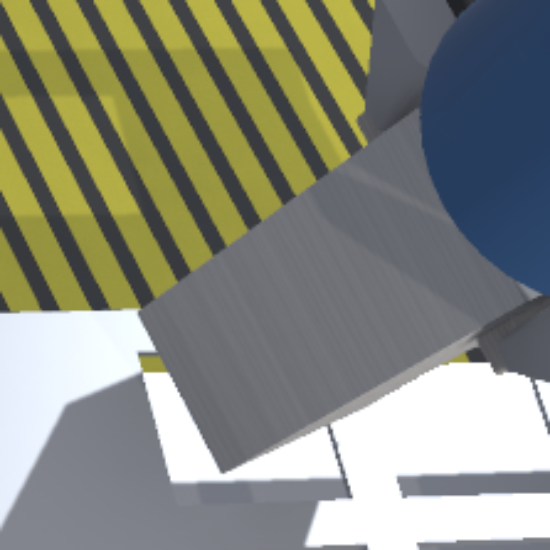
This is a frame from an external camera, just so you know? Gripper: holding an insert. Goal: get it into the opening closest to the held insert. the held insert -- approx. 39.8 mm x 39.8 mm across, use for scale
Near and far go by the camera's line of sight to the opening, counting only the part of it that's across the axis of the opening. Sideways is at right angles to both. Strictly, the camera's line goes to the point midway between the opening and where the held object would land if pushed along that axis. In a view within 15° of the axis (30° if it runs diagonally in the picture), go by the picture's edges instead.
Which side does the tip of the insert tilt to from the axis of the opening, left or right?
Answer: left
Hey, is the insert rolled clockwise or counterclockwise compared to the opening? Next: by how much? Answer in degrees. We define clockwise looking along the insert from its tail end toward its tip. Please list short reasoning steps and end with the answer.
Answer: Across its tip, its midline runs from (208, 280) to (294, 441)
Matched to the opening, that would run from (240, 275) to (262, 447)
So it's rolled about 23° counterclockwise
Answer: 23° counterclockwise
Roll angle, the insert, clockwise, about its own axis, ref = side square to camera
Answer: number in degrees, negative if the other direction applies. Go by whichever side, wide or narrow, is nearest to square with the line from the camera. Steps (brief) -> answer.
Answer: Across its tip, its midline runs from (208, 280) to (294, 441)
Square to the camera, that would run from (200, 285) to (302, 436)
So it's rolled about 7° clockwise
Answer: 7
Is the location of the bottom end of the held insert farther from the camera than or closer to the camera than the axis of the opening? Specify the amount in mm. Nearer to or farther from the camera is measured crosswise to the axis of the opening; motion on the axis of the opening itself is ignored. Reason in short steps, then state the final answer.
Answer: Tip at (251, 360), opening at (243, 424)
Gap along the axis ≈ 12.8 mm
Pushed straight in, it lands at (233, 392)
Its miss has a component of 23.7 px farther from the camera
Scale that way ≈ 3.53 px/mm
Offset = 23.7 / 3.53 = 6.7 mm
Answer: 6.7 mm farther
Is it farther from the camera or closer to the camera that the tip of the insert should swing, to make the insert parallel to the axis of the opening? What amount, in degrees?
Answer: 10° closer
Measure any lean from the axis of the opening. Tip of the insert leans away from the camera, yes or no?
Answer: Yes
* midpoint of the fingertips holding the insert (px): (450, 234)
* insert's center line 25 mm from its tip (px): (304, 326)
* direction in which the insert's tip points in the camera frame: [-0.23, 0.30, 0.92]
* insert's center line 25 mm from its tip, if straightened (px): (286, 295)
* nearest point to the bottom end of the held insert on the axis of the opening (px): (261, 392)
